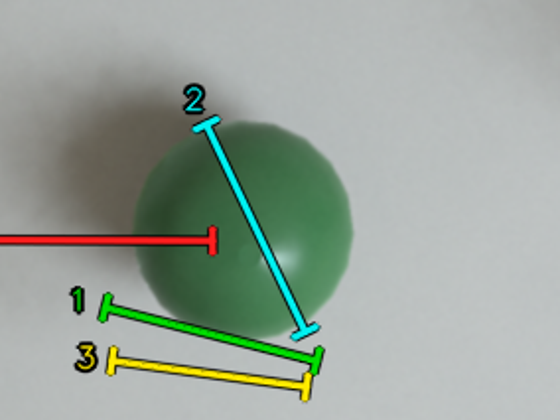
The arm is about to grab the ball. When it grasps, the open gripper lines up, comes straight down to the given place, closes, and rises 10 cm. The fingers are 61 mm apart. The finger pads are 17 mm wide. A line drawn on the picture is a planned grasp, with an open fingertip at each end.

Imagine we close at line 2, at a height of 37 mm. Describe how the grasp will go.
It's held firmly, and lifts cleanly.
